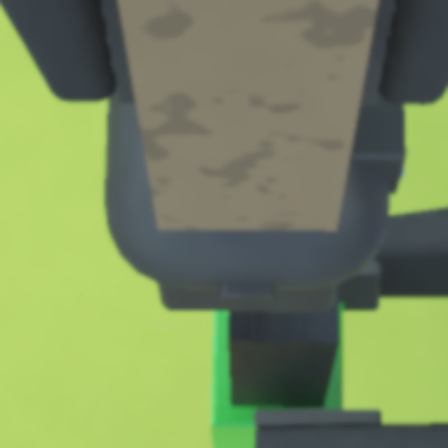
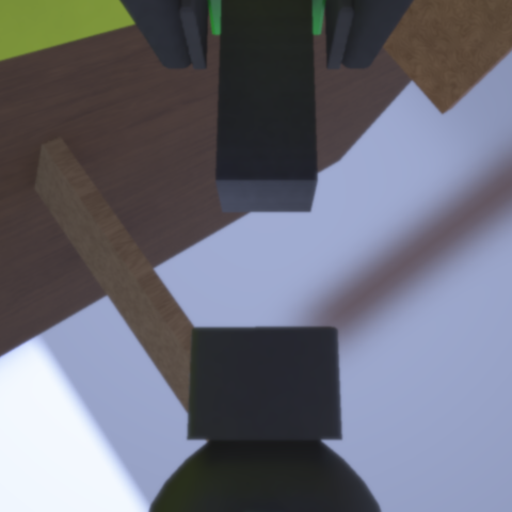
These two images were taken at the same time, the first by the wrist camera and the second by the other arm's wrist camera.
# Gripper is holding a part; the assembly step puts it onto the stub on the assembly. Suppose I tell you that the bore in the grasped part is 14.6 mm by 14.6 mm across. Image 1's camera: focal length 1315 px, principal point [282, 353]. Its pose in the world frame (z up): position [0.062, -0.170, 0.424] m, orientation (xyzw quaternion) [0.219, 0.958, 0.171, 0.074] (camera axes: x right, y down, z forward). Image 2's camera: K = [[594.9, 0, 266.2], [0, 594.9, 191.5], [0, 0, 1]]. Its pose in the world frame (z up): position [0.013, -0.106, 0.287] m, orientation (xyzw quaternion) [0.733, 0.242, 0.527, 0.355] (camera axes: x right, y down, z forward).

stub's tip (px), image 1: [284, 288]
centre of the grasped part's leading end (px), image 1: [247, 231]
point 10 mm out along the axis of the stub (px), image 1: [286, 260]
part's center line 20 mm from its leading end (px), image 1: [247, 153]
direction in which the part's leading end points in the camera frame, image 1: [-0.03, 0.27, 0.96]
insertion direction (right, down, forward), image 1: [-0.03, 0.27, 0.96]
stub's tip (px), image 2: [266, 197]
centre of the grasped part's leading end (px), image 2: [265, 334]
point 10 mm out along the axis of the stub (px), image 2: [266, 266]
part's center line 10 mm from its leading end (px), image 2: [265, 411]
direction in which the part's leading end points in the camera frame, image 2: [0.00, -0.94, 0.34]
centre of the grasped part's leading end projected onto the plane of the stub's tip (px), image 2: [265, 207]
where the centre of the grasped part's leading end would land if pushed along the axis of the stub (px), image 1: [247, 286]

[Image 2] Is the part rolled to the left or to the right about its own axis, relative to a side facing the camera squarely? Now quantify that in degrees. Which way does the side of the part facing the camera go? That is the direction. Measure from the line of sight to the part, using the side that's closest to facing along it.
left, 1 degree

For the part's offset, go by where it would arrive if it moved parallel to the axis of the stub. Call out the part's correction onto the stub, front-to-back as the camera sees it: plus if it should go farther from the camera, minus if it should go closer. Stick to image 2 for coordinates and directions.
-4.5 mm

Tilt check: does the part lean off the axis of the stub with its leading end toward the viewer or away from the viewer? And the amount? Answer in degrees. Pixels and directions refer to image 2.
0 degrees

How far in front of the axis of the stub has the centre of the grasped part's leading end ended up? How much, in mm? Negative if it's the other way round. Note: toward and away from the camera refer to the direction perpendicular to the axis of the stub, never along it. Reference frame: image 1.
0.0
